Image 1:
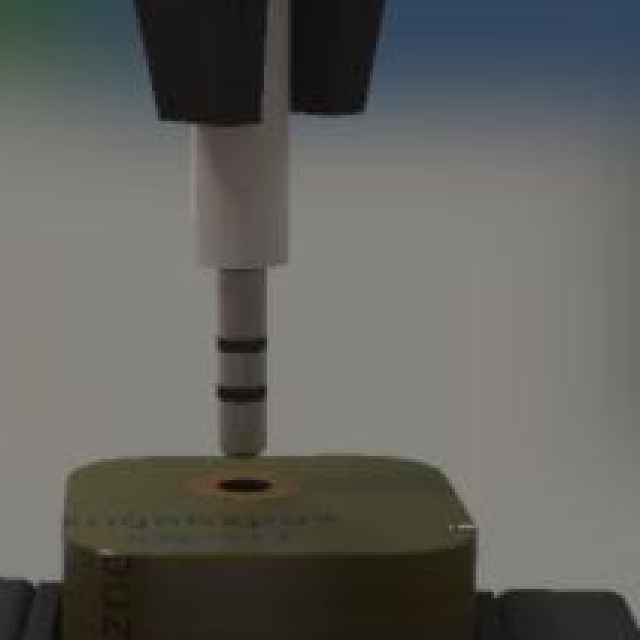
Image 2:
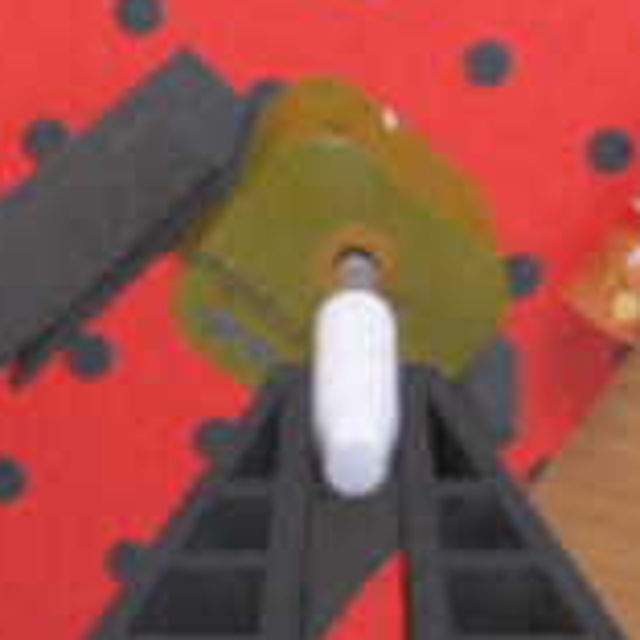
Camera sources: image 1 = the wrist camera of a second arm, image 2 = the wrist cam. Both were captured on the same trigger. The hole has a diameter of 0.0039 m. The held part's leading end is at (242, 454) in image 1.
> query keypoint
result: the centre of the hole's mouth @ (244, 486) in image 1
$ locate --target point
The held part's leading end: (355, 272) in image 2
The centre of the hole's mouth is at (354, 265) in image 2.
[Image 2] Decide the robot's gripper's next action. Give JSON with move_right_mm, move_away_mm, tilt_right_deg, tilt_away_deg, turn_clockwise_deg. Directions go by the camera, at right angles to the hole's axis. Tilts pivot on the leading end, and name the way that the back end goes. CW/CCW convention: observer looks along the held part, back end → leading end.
{"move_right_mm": 0.0, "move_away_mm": 0.2, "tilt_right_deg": 1, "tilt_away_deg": 0, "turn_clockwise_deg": 0}
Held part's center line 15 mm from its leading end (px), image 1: (241, 246)
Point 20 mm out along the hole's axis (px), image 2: (359, 346)
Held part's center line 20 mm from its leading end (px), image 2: (355, 355)
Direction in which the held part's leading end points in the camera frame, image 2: [0.00, -0.29, 0.96]
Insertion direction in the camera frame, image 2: [-0.02, -0.29, 0.96]
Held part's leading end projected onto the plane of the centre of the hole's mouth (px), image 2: (354, 263)
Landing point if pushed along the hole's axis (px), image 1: (242, 485)
